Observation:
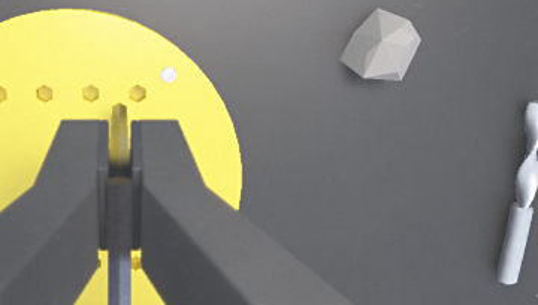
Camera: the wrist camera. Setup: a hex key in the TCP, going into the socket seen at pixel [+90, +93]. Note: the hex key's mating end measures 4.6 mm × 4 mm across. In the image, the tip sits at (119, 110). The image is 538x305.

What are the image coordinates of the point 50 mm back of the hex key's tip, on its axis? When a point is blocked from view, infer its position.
(119, 163)
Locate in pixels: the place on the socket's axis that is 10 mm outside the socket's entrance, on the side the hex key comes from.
(88, 100)
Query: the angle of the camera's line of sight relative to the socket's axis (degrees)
10 deg
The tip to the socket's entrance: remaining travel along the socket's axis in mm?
Hard to tell when looking along the axis: roughly 0 to 18 mm. A side view would settle it.
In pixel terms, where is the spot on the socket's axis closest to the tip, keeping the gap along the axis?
(88, 100)
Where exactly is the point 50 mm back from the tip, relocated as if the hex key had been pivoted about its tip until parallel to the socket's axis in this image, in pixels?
(119, 163)
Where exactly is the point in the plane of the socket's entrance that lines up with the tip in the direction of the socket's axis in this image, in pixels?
(119, 103)
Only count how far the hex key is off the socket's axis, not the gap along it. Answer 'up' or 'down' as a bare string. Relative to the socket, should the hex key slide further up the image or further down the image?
up
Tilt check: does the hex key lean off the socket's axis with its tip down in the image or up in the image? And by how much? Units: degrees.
0 deg
